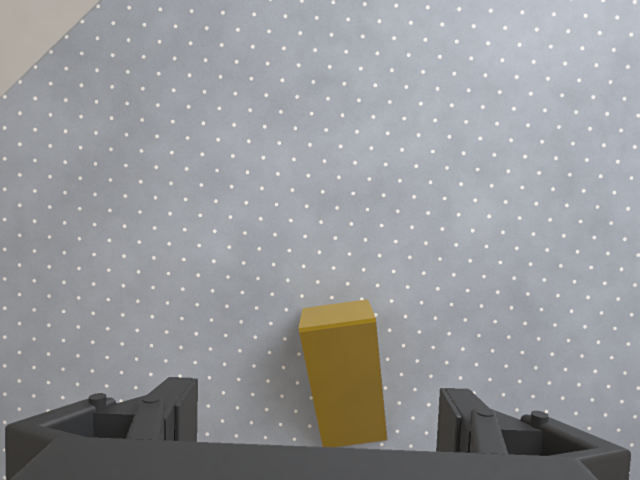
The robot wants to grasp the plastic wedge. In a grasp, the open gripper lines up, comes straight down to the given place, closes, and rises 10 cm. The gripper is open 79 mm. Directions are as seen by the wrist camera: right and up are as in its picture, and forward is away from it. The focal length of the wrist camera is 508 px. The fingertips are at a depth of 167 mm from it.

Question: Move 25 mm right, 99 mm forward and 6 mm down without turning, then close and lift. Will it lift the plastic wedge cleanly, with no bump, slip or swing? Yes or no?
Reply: Yes

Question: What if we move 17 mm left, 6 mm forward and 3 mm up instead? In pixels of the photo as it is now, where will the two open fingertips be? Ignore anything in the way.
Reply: [152, 396] and [383, 405]

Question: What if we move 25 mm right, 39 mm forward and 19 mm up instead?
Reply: [282, 333] and [476, 340]

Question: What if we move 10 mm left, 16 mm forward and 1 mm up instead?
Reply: [180, 394] and [399, 402]
